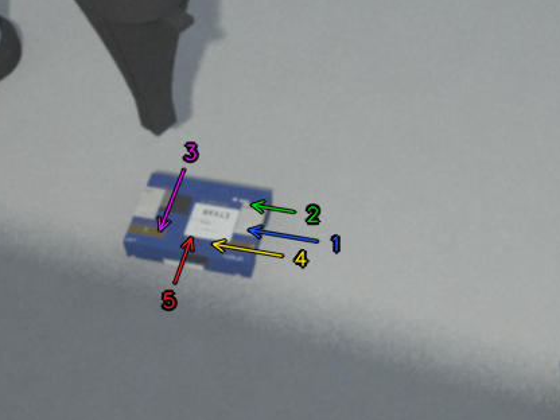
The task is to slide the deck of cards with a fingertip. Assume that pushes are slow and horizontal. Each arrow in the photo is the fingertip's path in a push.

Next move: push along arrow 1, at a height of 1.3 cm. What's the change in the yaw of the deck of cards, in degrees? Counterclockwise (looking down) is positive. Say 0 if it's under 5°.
0
